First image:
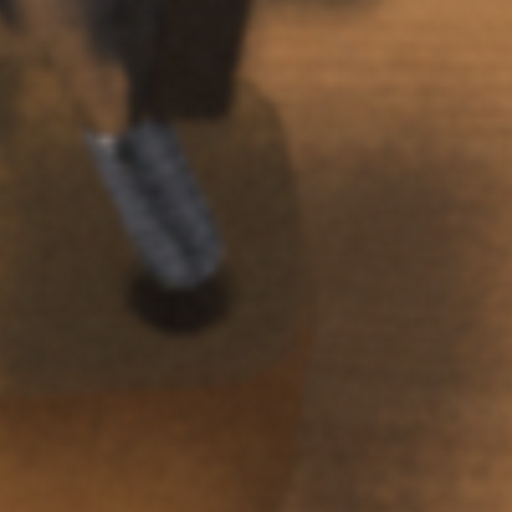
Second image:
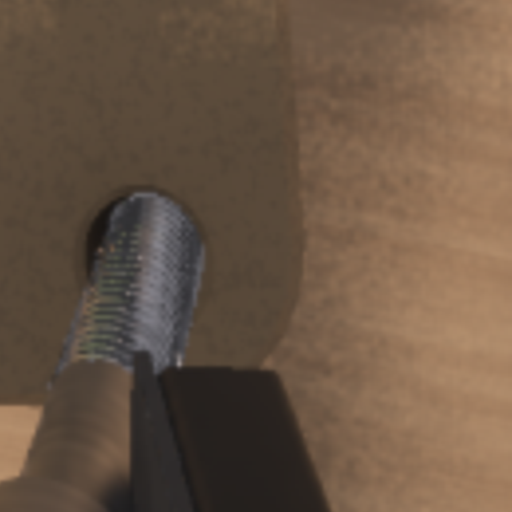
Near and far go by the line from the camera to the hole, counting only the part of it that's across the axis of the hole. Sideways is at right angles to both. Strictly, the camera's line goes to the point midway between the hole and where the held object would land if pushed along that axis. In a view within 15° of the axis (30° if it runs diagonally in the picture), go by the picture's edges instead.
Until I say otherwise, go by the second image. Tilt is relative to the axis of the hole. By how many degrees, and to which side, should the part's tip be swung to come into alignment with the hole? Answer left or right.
19.2 degrees, left
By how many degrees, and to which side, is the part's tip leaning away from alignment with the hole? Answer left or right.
19.2 degrees, right
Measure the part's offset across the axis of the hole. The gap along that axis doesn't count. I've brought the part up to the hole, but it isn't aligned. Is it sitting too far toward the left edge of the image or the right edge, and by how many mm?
The right edge, 2 mm
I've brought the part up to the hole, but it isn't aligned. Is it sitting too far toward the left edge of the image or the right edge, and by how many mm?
The right edge, 2 mm
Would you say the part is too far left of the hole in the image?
No
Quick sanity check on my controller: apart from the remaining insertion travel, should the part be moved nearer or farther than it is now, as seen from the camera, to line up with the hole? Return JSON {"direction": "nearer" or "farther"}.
{"direction": "farther"}
